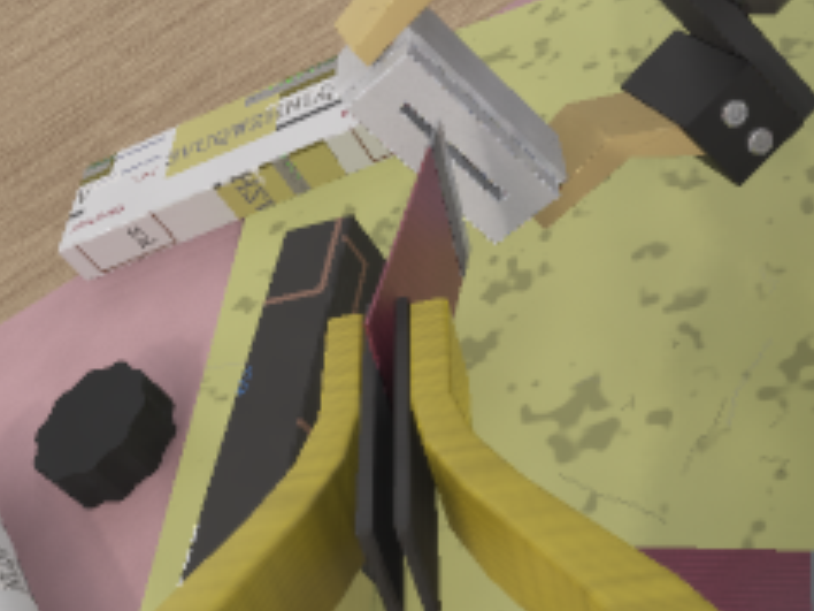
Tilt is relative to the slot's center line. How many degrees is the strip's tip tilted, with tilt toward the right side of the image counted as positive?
9°
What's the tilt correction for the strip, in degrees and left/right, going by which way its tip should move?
9° left
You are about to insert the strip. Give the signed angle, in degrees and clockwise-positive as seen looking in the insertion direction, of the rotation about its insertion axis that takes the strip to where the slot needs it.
-31°
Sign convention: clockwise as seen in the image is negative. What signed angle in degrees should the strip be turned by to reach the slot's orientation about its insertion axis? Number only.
31
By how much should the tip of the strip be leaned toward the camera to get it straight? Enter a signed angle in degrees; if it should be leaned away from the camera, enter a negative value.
4°
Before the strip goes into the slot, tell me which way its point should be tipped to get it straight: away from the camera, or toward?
Toward
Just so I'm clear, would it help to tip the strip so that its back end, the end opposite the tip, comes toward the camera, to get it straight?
No
